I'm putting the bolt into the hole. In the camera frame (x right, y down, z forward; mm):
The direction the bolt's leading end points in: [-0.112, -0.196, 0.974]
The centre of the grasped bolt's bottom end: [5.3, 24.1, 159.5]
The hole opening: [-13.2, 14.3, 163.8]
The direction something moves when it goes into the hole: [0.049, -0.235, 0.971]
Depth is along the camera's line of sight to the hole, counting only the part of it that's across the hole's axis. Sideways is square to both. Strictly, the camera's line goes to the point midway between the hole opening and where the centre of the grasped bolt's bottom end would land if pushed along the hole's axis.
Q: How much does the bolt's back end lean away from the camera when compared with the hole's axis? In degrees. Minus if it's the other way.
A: -4

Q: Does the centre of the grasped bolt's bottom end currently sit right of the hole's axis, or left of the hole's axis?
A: Right

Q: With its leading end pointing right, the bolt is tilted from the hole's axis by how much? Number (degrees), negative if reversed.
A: -9

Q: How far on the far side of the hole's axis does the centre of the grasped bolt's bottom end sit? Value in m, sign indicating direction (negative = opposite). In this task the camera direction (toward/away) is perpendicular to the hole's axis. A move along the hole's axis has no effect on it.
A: +0.0047
